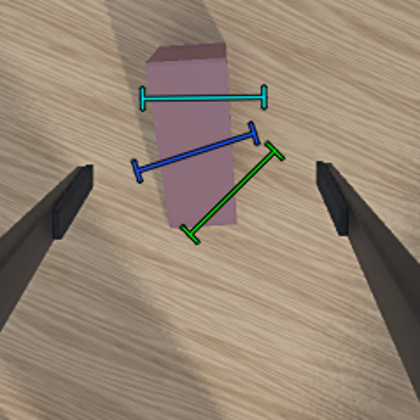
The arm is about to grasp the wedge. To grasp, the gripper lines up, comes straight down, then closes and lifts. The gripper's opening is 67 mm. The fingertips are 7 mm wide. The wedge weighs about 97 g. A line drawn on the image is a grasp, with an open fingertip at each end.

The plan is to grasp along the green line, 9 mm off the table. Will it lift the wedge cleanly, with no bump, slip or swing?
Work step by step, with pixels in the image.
Open fingertips: (189, 234) and (274, 151)
Way in: clear.
The fingers overlap it by 6 mm from their tips.
They meet a corner or a slope.
That's too steep for friction to hold.
Answer: No
